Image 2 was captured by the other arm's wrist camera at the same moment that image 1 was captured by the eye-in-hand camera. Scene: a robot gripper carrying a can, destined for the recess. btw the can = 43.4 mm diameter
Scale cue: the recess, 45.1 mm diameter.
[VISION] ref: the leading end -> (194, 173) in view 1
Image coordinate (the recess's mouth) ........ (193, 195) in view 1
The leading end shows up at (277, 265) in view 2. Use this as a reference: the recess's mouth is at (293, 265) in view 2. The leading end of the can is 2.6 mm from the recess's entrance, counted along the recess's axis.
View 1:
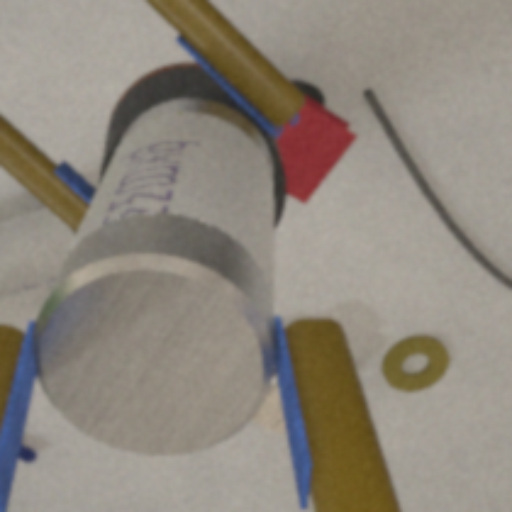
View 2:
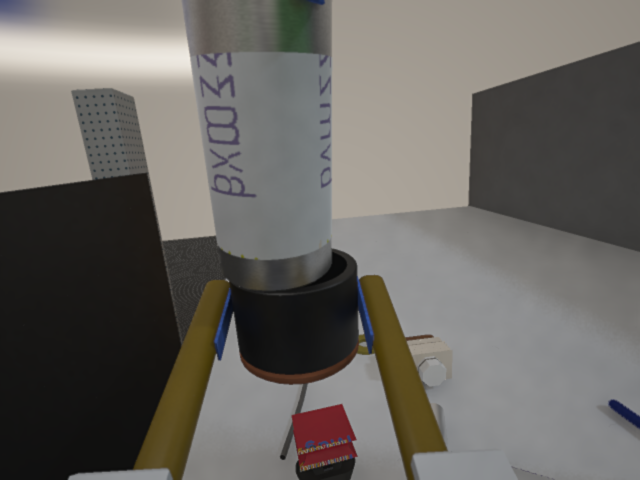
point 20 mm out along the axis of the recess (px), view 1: (195, 229)
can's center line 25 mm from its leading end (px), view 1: (185, 210)
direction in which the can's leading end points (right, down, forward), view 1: [0.06, -0.45, 0.89]
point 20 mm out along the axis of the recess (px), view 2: (289, 219)
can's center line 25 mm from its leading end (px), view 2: (273, 205)
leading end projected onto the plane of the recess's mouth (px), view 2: (278, 271)
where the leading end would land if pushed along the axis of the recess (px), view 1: (193, 169)

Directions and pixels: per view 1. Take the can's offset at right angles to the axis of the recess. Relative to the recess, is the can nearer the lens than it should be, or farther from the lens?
Nearer

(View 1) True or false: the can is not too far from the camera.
True

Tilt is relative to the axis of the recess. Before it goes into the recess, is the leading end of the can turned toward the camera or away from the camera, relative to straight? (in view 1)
away

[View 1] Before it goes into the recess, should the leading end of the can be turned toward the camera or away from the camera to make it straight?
toward

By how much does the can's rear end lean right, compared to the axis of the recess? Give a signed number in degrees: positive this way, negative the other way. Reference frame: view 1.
-6

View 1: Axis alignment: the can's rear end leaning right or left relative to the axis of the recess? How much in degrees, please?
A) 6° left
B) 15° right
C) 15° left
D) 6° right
A

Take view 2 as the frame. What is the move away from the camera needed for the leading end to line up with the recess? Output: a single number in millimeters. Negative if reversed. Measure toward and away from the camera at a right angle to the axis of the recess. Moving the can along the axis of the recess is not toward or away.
+5

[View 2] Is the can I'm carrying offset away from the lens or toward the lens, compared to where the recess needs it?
It's offset toward the lens.
